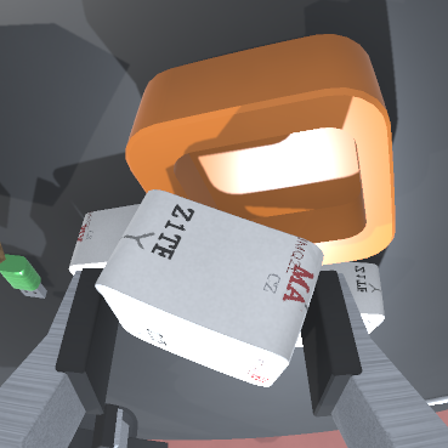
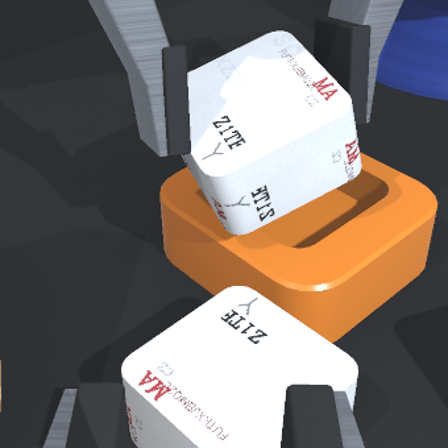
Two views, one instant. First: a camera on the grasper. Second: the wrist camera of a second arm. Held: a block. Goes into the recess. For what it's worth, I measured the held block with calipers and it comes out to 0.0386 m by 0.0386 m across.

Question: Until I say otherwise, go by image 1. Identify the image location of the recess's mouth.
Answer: (277, 200)

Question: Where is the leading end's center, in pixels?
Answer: (230, 256)

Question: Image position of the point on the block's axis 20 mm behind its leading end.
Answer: (196, 334)

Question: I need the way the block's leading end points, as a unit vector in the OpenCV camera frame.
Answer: [0.37, -0.74, 0.56]

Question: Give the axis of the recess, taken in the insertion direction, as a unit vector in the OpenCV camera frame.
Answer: [0.08, -0.73, 0.68]

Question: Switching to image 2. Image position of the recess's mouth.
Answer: (294, 186)

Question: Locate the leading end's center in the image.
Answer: (267, 159)

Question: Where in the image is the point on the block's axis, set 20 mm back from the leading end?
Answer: (251, 105)

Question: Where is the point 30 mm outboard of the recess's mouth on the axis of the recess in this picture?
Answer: (299, 93)

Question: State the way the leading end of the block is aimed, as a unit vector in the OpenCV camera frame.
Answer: [0.25, 0.63, 0.74]

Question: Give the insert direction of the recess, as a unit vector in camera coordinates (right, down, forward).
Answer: [0.02, 0.80, 0.60]

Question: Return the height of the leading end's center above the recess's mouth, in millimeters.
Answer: 14 mm

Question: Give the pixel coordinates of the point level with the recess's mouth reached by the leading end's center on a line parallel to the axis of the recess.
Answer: (266, 202)

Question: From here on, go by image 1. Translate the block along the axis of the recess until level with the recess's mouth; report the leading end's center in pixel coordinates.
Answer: (233, 207)

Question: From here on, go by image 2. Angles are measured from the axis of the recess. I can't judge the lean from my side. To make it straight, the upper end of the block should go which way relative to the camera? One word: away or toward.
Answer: away

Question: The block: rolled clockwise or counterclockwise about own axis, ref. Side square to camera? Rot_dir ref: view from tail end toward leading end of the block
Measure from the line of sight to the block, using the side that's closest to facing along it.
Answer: counterclockwise

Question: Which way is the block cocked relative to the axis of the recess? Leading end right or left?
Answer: right

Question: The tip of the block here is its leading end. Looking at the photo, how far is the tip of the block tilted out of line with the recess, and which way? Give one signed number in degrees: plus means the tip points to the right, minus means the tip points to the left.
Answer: 12.2°

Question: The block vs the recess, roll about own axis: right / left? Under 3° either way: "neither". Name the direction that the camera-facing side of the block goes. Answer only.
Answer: left

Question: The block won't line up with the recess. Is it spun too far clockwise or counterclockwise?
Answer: It's spun 20.5° too far clockwise.

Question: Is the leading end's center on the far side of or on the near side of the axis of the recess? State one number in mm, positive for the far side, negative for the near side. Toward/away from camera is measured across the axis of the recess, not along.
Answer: -8
